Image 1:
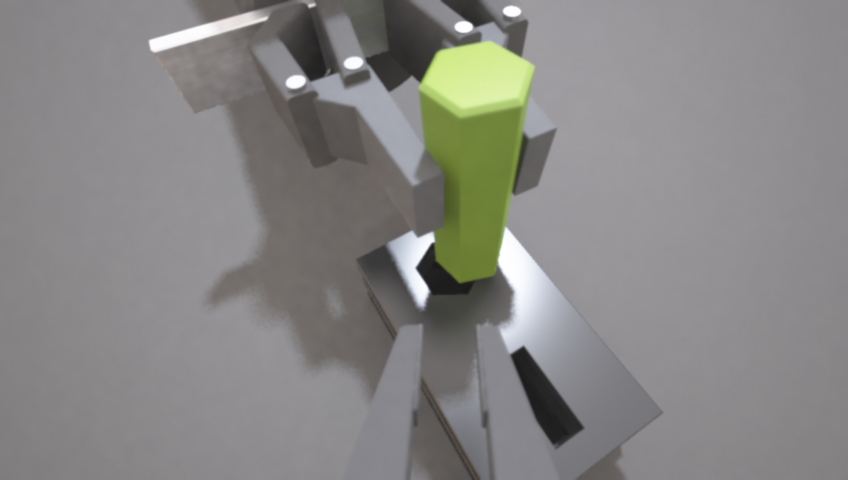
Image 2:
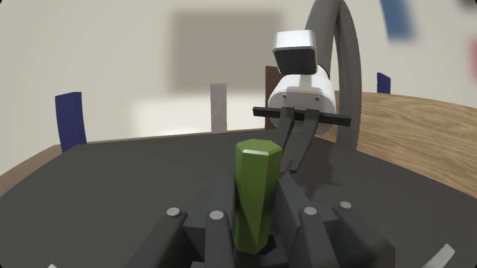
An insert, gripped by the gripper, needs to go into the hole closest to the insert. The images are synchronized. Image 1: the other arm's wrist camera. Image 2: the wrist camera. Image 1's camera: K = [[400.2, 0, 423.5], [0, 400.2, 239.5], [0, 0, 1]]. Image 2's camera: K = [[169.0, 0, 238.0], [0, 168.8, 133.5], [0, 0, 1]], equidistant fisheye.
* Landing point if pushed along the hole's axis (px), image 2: (249, 244)
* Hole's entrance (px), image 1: (449, 267)
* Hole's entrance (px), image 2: (261, 243)
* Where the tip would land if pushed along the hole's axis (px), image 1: (469, 256)
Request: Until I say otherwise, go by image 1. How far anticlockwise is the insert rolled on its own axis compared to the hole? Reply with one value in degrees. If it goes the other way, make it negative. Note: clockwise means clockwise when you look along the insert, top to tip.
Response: 10
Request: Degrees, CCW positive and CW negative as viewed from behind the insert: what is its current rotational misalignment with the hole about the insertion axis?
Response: 10°
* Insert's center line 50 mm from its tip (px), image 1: (473, 149)
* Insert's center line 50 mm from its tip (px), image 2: (256, 181)
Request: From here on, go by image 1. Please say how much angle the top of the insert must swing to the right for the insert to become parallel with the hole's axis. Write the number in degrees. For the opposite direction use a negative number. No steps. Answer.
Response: 2
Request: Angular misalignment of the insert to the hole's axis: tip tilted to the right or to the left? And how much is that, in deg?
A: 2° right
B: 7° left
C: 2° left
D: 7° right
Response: A
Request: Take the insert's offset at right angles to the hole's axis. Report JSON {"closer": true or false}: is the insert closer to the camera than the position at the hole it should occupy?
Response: {"closer": false}
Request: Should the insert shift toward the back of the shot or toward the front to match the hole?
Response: Toward the front
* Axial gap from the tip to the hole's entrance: 1.3 mm
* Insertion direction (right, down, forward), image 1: [0.03, 0.51, 0.86]
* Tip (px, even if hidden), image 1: (469, 254)
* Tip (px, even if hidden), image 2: (249, 242)
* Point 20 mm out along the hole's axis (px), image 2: (263, 222)
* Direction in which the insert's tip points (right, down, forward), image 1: [0.08, 0.52, 0.85]
